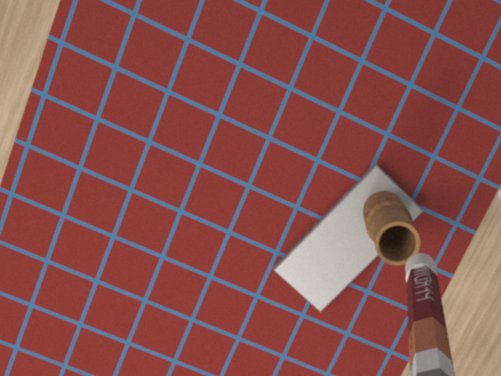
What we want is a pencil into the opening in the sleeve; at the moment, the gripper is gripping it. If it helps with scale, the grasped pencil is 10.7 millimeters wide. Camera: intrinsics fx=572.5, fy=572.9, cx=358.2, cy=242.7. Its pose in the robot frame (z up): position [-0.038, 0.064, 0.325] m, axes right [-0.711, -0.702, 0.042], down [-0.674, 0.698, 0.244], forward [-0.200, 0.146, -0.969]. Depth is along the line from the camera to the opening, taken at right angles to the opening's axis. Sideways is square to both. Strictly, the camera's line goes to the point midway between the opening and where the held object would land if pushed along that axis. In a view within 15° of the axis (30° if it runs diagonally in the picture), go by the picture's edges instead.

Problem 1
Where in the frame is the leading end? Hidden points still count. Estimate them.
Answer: (420, 266)

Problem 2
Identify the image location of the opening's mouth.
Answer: (397, 243)

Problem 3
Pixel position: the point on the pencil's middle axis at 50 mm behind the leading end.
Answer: (427, 332)

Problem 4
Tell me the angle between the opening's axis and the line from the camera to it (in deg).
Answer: 15.5°

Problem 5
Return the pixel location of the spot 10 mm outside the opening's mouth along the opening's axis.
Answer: (400, 249)

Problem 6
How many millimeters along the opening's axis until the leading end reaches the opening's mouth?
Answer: 48.1 mm

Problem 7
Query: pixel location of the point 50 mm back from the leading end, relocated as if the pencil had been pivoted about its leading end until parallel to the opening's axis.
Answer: (447, 318)

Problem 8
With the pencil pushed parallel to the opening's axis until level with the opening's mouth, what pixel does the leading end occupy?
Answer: (404, 235)

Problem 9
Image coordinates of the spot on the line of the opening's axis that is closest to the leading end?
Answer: (412, 276)

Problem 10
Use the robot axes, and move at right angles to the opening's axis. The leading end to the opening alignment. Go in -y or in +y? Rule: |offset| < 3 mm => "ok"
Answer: +y

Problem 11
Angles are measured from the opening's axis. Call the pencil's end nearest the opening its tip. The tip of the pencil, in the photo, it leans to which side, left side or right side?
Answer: right

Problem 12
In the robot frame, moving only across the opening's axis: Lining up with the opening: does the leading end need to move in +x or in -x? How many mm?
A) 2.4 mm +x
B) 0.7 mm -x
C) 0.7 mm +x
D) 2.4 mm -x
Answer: B

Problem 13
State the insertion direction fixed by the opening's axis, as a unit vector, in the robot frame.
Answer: [0.00, 0.00, -1.00]

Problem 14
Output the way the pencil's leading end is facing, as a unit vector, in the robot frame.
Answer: [-0.02, -0.13, -0.99]

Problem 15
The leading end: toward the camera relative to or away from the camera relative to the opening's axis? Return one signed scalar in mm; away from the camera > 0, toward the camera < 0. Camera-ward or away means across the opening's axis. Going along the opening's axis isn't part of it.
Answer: -2.3

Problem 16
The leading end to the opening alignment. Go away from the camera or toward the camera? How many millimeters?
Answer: Away, 2.3 mm

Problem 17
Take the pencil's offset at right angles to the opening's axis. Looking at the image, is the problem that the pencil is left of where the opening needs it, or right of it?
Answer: It's right of it.

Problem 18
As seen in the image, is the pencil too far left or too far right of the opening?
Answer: Too far right

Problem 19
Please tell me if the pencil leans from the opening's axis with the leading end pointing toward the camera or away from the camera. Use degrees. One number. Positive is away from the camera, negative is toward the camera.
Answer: -1.5

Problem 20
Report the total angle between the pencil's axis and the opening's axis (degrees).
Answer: 7.6°
